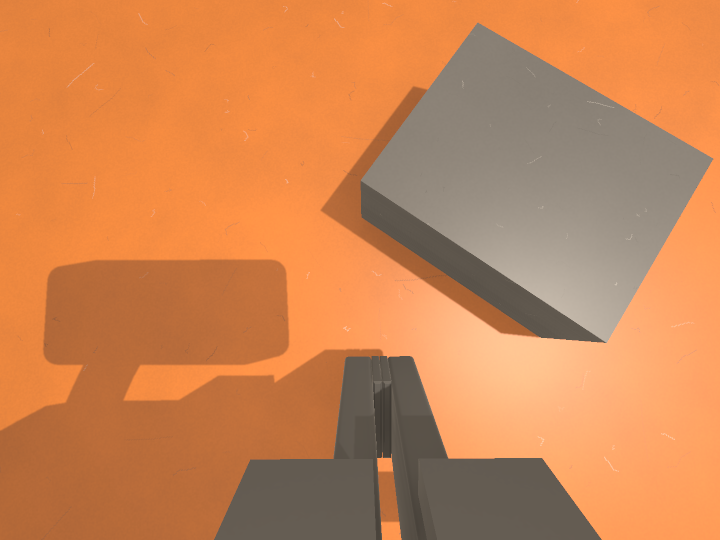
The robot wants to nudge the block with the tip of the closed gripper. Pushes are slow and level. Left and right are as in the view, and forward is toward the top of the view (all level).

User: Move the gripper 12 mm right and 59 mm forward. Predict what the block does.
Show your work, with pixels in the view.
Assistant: The push goes from (379, 389) to (414, 196).
In the view, it goes mostly up.
The center of mass is at (511, 192).
The push's line passes left of the center of mass.
Pushing up, left of the center of mass, turns it clockwise.
Answer: It slides, and turns clockwise by about 30° (seen from above).

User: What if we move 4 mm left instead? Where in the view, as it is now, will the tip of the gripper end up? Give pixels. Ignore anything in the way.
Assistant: (366, 389)

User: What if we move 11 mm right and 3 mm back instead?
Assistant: (418, 400)

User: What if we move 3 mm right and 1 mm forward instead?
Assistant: (388, 384)

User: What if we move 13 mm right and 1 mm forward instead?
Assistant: (424, 383)

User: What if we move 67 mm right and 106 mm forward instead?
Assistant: (573, 64)
